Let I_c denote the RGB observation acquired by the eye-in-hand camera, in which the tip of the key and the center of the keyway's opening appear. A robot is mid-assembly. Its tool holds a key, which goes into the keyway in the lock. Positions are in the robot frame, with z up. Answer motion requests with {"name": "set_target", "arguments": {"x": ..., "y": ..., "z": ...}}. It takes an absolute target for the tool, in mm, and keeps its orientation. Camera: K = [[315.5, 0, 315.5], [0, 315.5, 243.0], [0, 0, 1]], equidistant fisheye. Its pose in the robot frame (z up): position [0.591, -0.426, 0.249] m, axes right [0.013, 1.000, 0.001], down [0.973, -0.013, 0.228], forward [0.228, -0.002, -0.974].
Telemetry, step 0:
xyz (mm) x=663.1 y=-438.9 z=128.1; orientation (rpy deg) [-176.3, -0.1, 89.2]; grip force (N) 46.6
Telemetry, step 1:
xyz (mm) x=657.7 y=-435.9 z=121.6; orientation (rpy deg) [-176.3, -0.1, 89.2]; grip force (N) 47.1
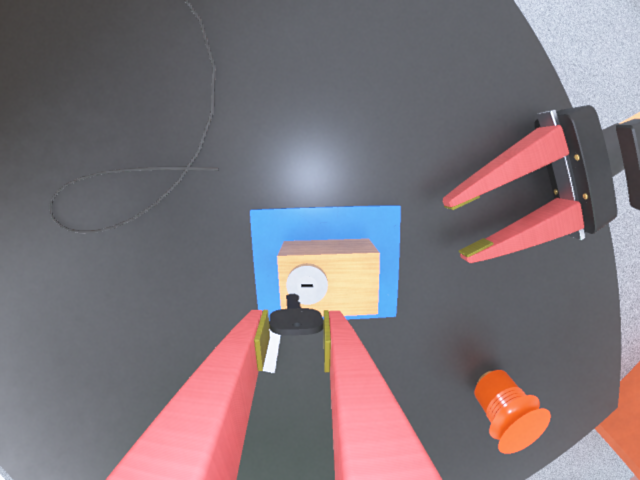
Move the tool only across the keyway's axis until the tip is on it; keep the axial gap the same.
{"name": "set_target", "arguments": {"x": 661.6, "y": -428.2, "z": 121.6}}

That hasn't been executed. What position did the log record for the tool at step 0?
x=663.1 y=-438.9 z=128.1
